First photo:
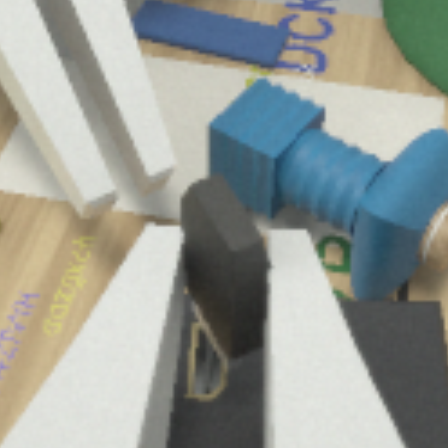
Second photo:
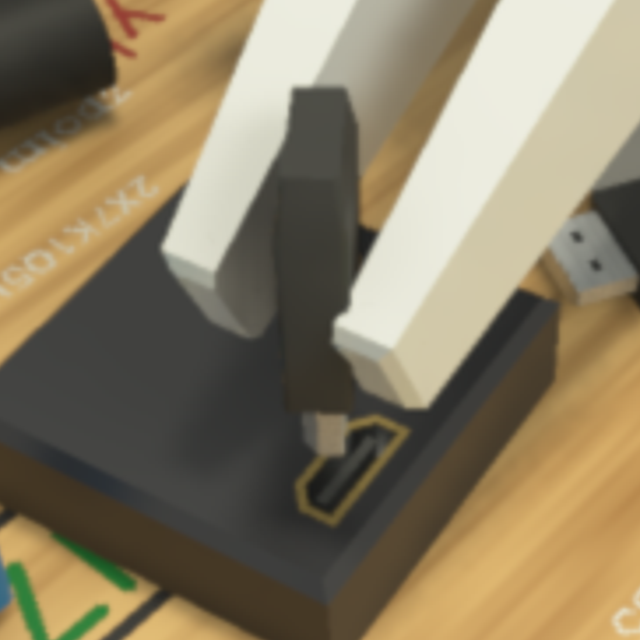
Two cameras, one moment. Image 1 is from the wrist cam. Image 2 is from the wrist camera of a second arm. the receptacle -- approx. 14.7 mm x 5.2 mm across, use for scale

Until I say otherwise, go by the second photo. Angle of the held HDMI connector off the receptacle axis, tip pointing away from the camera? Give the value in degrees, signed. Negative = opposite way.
-3

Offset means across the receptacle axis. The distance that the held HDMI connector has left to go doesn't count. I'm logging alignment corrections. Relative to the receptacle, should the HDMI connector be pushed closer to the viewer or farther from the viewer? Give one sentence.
It should be pushed closer to the viewer.

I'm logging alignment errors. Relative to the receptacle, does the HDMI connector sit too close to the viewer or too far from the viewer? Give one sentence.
It sits too far from the viewer.

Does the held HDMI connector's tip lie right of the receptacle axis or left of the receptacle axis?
left

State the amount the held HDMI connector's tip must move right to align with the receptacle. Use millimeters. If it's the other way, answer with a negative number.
1.8

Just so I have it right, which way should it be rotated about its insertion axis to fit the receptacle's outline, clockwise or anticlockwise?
Clockwise

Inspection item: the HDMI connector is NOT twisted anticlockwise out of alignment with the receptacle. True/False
False

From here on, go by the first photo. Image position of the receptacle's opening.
(208, 359)

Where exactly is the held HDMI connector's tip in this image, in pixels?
(220, 336)

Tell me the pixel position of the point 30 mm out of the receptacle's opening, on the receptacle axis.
(208, 263)

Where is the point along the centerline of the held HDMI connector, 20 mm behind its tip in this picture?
(223, 276)

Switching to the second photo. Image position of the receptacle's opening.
(346, 465)

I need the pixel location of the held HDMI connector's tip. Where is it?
(327, 411)

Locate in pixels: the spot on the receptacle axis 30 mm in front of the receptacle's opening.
(335, 277)

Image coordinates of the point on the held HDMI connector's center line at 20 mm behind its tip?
(321, 275)

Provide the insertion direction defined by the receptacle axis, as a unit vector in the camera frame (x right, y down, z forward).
[0.04, 0.64, 0.76]

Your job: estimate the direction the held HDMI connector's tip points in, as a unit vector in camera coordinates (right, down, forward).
[0.02, 0.69, 0.73]

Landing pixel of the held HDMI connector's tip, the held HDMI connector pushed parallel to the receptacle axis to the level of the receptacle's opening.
(330, 457)

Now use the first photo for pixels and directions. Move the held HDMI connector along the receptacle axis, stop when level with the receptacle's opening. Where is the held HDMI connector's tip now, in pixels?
(220, 360)
